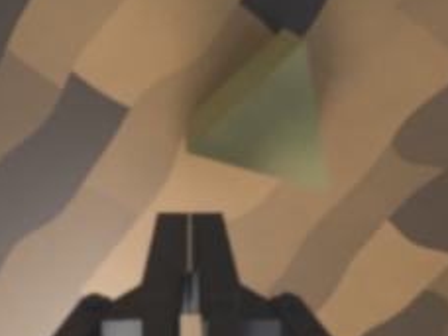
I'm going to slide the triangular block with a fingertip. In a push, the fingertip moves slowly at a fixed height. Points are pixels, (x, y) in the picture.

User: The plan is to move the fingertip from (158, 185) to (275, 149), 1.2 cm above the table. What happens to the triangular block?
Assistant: It slides, and turns counterclockwise by about 15° (seen from above).
